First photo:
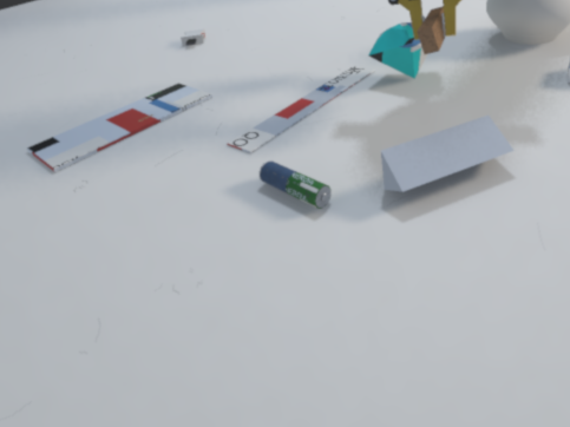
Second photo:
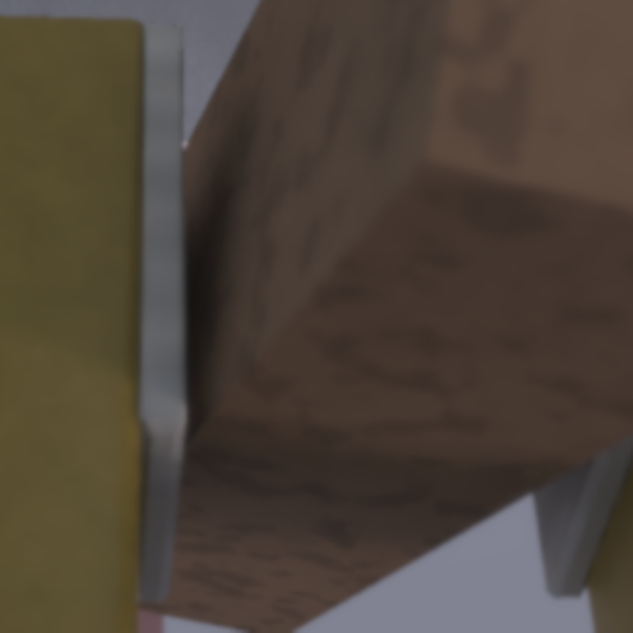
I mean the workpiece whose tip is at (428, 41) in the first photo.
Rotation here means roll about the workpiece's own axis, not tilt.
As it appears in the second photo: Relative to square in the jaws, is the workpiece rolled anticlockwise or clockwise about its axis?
clockwise
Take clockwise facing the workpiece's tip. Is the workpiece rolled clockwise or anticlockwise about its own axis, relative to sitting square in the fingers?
anticlockwise
